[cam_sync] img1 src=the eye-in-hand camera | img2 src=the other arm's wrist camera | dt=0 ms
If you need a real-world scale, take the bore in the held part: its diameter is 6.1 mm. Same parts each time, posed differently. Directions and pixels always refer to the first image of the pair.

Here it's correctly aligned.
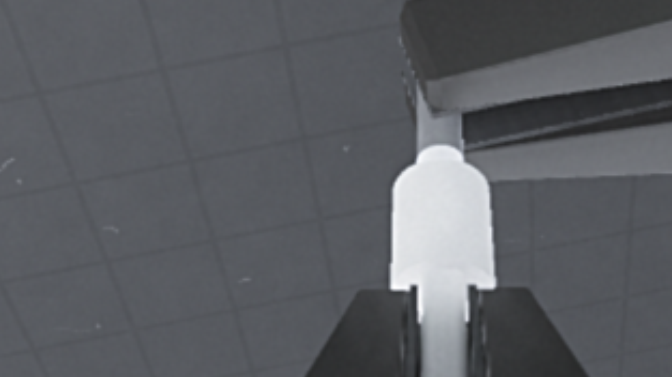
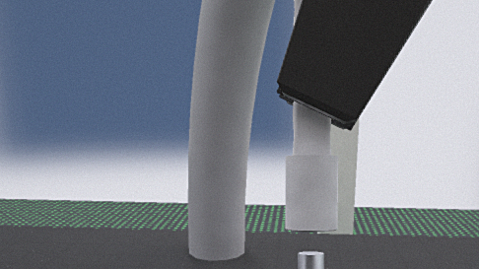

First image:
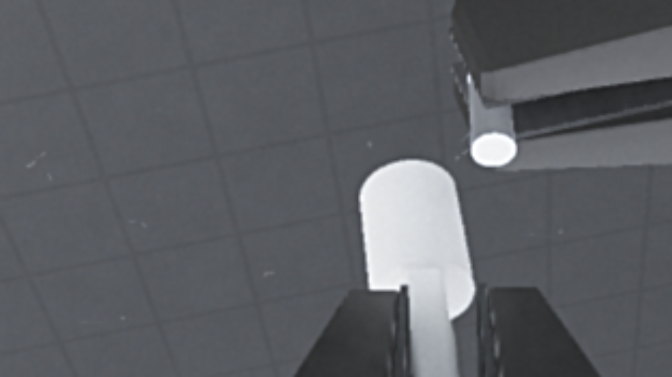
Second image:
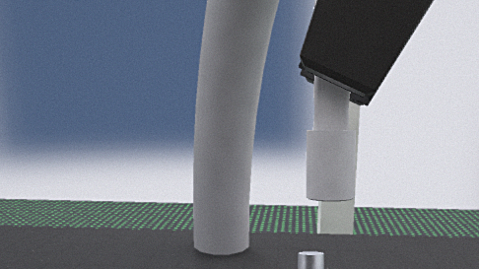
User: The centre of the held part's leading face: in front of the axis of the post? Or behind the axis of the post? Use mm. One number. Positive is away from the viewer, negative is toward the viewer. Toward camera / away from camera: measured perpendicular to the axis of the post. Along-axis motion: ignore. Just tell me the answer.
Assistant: -4.4

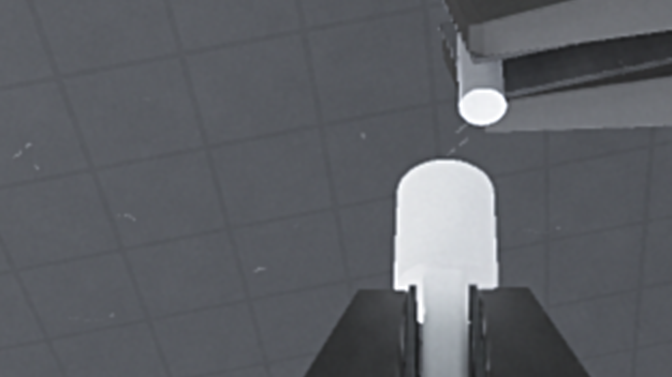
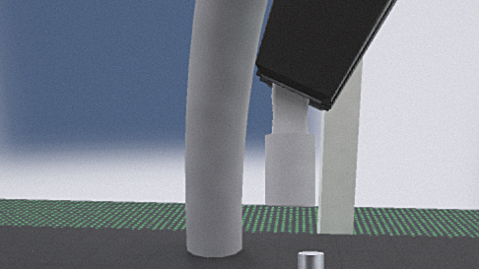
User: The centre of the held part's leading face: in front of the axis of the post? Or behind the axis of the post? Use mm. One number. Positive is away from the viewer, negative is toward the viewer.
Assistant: 4.9

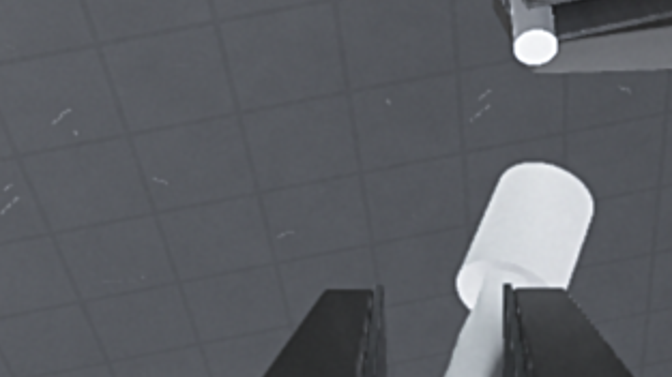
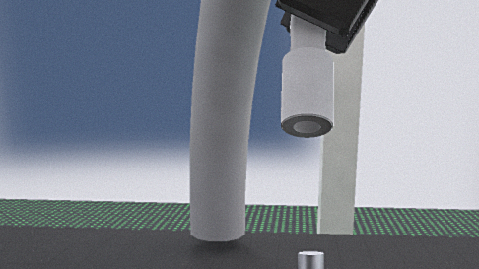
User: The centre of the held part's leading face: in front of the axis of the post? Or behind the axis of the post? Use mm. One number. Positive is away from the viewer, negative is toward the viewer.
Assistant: 1.0

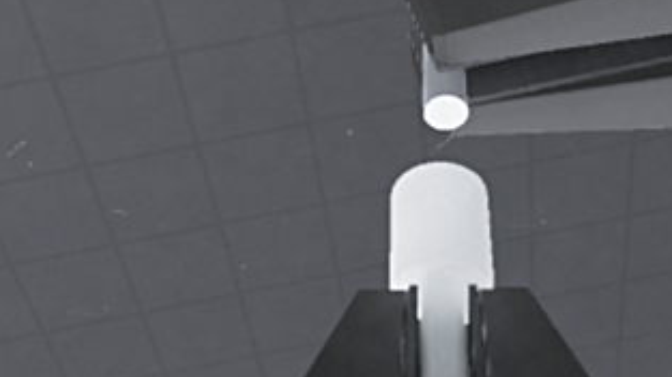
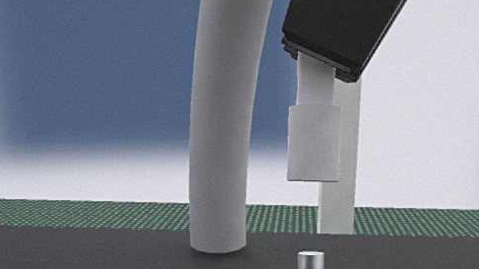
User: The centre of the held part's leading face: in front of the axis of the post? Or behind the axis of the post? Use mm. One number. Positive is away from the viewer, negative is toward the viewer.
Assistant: -0.3

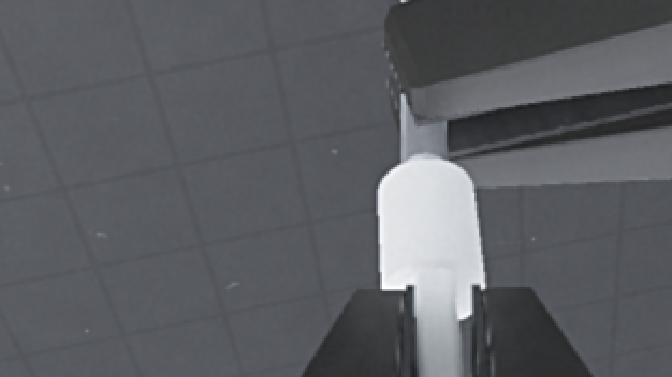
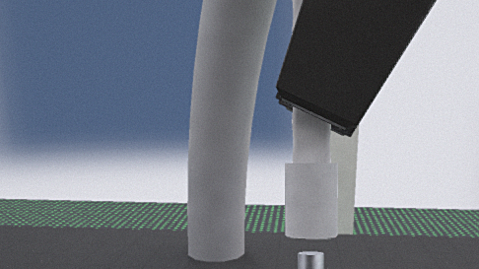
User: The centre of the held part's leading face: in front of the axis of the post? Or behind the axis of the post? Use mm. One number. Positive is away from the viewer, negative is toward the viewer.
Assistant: 0.0
